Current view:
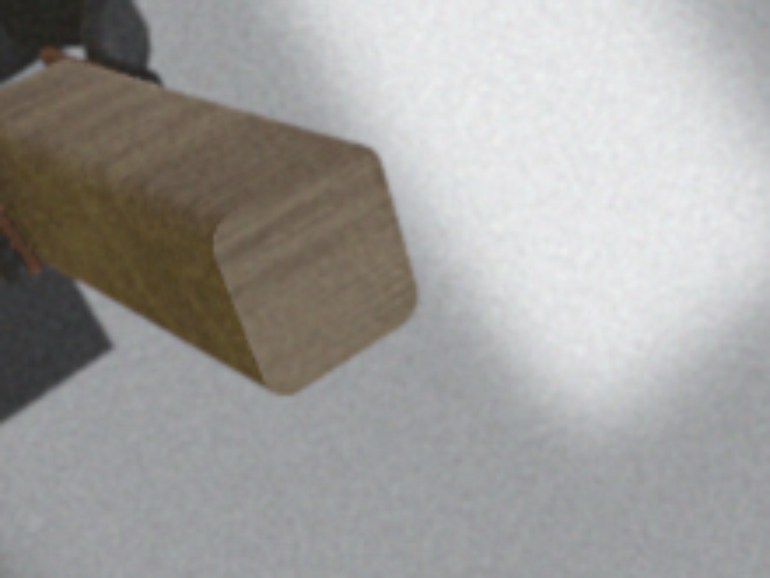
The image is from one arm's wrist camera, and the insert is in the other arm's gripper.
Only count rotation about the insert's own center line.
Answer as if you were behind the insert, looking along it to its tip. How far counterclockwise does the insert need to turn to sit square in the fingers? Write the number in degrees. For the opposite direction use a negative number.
-9
